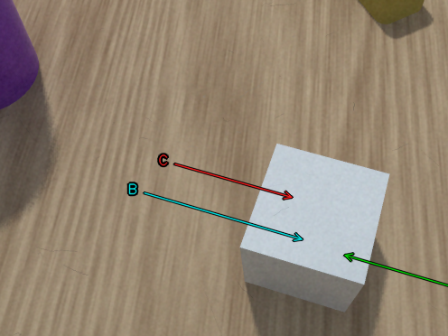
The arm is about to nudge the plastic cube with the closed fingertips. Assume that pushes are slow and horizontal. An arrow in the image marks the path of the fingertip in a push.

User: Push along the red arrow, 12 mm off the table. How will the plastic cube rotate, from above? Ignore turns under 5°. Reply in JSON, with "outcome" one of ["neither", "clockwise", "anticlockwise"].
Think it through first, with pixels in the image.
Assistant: The push goes from (174, 164) to (291, 197).
In the image, it goes mostly right.
The center of mass is at (312, 231). Projected to the push's height, it's at (310, 238).
The push's line passes above the center of mass.
Pushing right, above the center of mass, turns it clockwise.
Answer: {"outcome": "clockwise"}
